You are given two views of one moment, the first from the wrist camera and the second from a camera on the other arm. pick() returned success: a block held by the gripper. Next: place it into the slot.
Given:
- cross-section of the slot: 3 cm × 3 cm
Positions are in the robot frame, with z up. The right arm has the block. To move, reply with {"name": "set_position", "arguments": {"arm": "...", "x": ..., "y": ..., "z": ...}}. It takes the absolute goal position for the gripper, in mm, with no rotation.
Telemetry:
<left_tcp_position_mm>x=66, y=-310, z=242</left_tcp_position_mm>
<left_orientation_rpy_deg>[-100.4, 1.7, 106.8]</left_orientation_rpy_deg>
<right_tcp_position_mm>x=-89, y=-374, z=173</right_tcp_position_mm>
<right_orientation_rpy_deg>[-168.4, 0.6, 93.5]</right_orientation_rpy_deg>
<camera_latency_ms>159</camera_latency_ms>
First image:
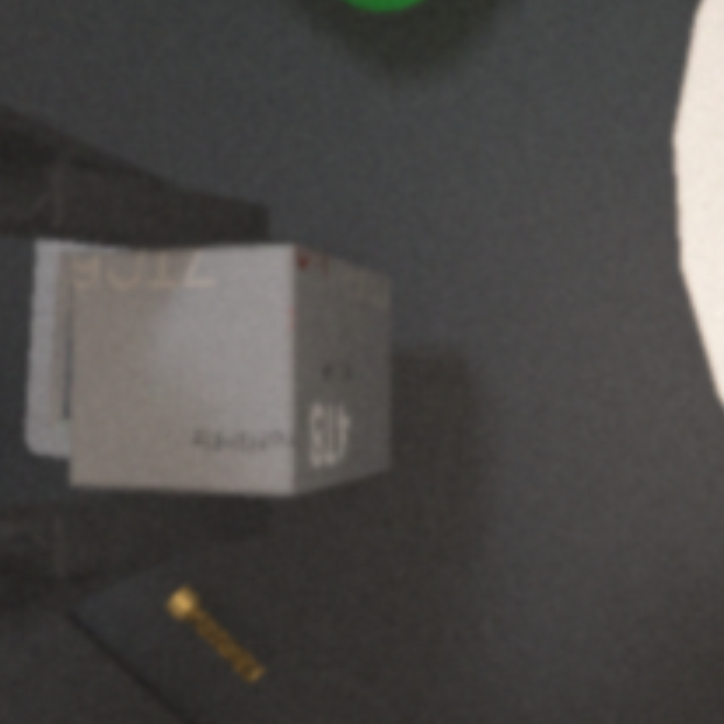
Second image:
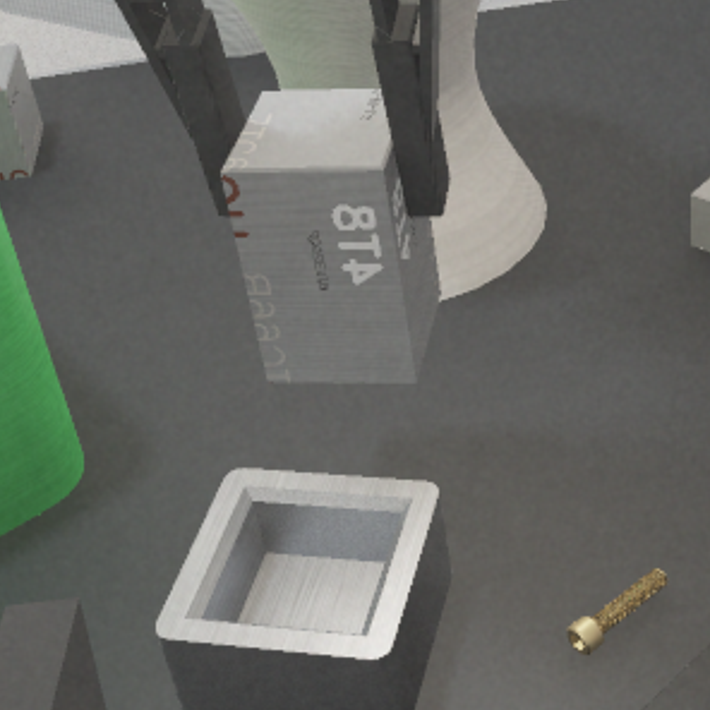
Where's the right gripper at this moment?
x=-89, y=-374, z=173

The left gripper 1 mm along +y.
{"name": "set_position", "arguments": {"arm": "left", "x": 66, "y": -309, "z": 242}}

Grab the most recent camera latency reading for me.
159 ms

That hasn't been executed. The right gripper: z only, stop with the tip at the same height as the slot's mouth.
{"name": "set_position", "arguments": {"arm": "right", "x": -89, "y": -374, "z": 153}}
